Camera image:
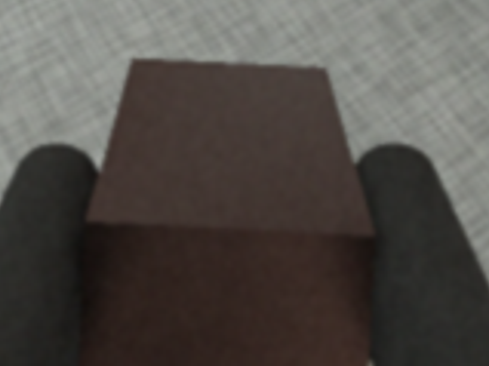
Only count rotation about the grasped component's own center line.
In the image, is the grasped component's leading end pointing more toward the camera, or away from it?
away
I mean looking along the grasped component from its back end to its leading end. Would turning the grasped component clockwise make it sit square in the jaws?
no
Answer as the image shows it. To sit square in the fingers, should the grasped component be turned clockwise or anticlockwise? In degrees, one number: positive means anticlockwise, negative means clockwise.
+2.9
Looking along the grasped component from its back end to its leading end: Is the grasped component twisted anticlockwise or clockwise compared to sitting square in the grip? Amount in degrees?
clockwise, 2.9 degrees
